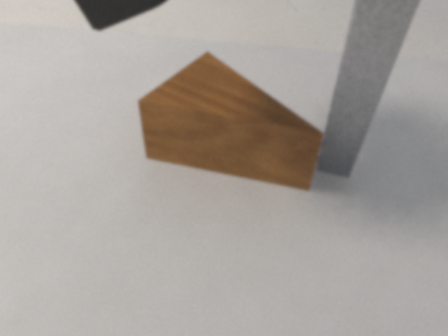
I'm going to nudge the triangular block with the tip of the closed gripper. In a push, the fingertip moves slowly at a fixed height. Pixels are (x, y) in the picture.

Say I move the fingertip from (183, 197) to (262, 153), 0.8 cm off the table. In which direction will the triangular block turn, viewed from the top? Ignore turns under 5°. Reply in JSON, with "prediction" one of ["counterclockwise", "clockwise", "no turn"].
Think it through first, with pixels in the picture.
In the picture, it goes mostly right.
The center of mass is at (218, 121). Projected to the push's height, it's at (218, 136).
The push's line passes below the center of mass.
Pushing right, below the center of mass, turns it counterclockwise.
Answer: {"prediction": "counterclockwise"}
